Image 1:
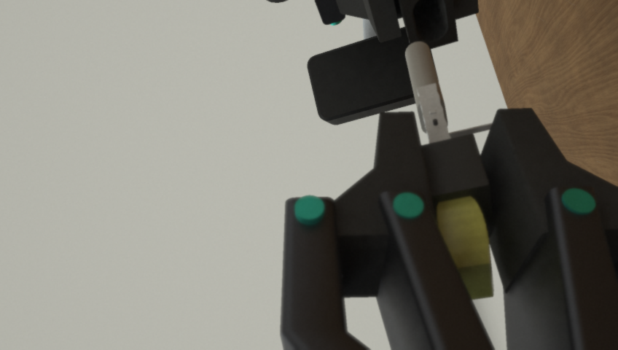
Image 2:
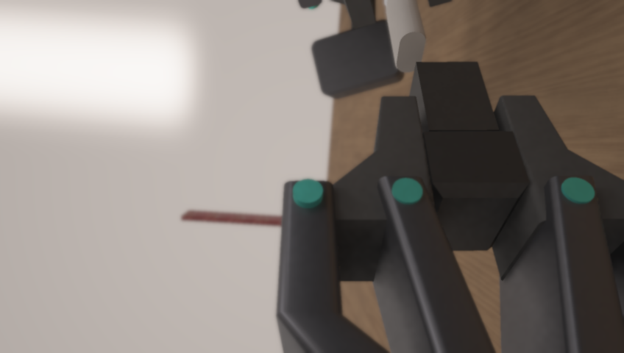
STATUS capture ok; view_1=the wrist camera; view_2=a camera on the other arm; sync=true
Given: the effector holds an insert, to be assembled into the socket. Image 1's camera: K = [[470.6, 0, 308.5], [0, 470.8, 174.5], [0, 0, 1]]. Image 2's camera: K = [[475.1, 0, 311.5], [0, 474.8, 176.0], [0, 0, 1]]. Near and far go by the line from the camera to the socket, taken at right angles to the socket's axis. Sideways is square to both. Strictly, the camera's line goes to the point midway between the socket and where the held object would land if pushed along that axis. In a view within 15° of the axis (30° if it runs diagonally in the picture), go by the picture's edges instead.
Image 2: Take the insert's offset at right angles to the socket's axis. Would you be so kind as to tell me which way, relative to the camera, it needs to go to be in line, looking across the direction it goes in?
Away from the camera
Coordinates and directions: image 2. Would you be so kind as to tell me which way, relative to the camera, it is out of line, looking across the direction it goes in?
Toward the camera
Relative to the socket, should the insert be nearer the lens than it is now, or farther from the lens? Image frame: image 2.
Farther
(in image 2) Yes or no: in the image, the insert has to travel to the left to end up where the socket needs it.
No
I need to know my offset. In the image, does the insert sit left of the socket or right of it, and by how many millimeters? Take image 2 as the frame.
Left of it, 3.9 mm
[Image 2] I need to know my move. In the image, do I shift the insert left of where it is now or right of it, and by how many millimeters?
Right of it, 3.9 mm
